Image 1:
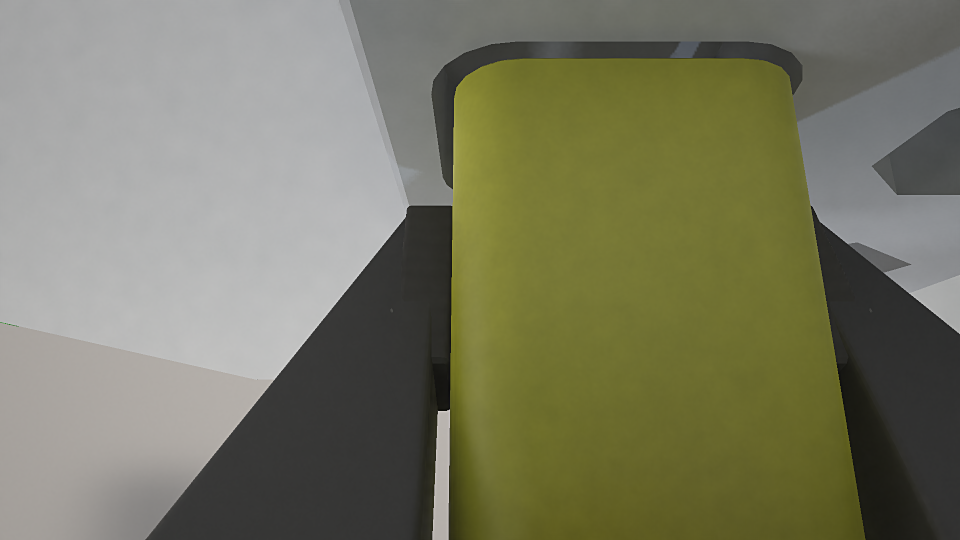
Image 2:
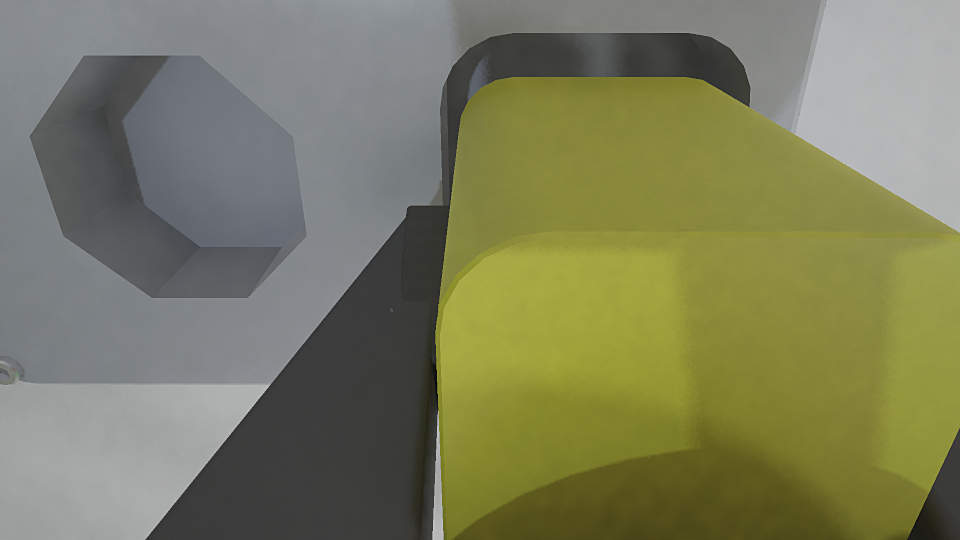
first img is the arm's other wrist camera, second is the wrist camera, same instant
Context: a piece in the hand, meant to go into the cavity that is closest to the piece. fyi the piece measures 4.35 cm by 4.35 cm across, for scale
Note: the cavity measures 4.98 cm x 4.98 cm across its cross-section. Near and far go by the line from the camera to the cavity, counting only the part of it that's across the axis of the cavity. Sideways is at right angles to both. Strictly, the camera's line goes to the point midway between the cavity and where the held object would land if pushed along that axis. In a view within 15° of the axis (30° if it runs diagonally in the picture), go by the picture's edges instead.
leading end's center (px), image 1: (599, 144)
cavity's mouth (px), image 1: (595, 141)
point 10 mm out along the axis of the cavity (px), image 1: (598, 199)
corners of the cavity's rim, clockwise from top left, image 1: (423, 41), (840, 41), (698, 201), (446, 201)
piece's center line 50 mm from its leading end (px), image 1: (621, 491)
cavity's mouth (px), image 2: (588, 188)
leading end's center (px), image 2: (587, 208)
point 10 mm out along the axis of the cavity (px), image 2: (597, 210)
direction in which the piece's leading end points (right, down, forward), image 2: [0.00, -0.46, 0.89]
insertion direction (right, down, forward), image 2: [0.00, -0.46, 0.89]
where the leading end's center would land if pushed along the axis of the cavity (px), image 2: (585, 204)
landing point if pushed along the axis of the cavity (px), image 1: (599, 132)

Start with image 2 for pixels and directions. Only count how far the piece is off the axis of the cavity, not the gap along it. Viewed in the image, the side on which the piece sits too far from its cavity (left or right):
Left

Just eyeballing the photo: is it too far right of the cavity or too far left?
It's too far left.

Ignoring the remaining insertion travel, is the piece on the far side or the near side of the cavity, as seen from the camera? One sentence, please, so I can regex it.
It is on the far side.

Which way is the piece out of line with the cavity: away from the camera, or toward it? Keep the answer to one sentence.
It is out of line away from the camera.

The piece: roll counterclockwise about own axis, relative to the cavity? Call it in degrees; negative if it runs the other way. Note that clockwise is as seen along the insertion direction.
0
